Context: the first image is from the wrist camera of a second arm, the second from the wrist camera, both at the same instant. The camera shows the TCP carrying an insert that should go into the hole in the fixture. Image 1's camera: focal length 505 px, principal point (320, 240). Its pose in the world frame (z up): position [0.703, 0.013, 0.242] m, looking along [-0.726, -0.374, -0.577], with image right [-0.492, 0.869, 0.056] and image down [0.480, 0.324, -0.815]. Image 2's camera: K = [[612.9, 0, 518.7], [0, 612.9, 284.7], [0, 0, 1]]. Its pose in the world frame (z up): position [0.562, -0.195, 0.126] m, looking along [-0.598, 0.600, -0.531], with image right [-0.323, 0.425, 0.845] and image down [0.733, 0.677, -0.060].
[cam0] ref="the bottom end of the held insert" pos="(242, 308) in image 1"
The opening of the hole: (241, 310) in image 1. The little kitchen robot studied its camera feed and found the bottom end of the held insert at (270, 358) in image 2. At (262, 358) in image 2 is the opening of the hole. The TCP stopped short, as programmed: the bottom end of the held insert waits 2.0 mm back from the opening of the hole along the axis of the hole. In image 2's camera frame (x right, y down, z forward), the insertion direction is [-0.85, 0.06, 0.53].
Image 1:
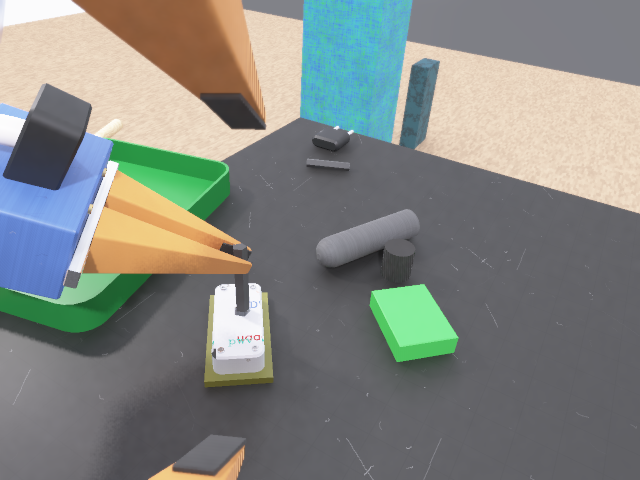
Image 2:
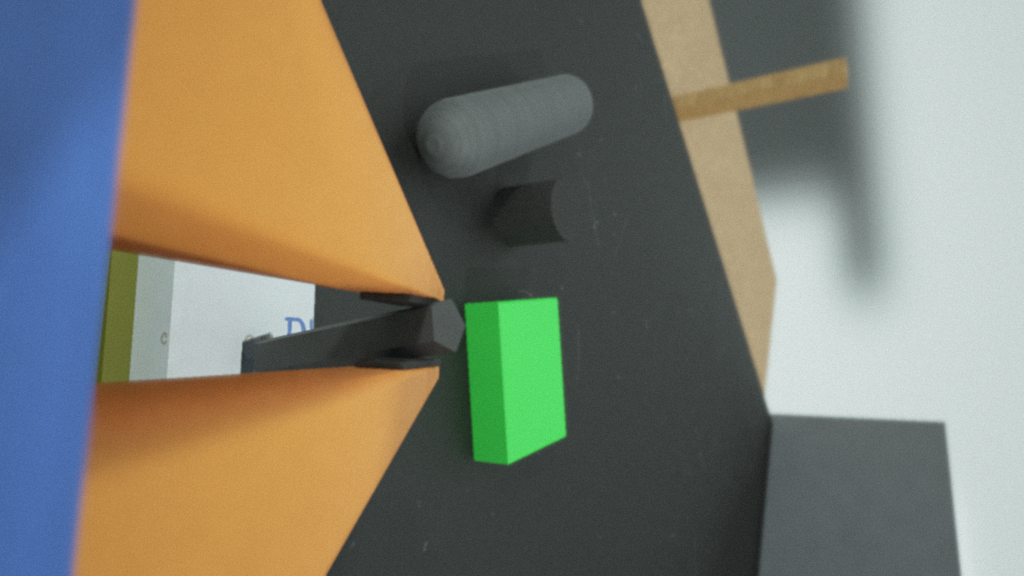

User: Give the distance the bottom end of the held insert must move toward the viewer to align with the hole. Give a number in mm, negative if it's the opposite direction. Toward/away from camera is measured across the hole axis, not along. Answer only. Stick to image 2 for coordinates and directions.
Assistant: 0.5

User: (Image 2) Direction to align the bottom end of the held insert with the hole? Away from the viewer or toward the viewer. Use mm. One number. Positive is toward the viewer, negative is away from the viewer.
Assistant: 0.5

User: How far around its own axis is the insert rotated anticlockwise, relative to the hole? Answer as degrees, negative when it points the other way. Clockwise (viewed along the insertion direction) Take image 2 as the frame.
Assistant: 0

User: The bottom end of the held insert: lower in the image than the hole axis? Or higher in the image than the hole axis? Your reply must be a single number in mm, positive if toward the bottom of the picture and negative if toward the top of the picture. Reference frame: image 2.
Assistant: -0.1

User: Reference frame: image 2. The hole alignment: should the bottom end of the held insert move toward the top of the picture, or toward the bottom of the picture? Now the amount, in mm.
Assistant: 0.1 mm down

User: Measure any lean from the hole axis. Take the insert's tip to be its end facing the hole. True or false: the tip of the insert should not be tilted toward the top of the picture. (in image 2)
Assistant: False
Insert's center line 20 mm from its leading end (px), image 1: (241, 281)
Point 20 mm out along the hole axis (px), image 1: (240, 286)
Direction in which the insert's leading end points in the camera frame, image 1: [-0.03, 0.88, 0.48]
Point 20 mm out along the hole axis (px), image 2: (331, 359)
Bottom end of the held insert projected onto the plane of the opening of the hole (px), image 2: (264, 358)
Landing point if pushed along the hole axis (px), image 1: (242, 310)

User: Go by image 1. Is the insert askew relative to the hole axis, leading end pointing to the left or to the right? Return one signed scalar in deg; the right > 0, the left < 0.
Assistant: 0
